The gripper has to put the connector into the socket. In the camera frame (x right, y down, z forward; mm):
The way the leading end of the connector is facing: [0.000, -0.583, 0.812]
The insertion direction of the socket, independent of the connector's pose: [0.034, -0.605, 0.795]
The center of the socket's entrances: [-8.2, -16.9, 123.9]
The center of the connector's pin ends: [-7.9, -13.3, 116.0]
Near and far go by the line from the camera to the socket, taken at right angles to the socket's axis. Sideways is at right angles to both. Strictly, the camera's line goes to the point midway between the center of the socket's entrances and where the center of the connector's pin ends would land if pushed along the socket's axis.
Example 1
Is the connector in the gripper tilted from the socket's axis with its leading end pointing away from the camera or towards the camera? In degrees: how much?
2° away
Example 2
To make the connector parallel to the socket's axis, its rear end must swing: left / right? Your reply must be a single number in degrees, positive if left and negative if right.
2
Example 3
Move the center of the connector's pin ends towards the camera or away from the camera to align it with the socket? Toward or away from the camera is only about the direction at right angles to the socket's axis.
away
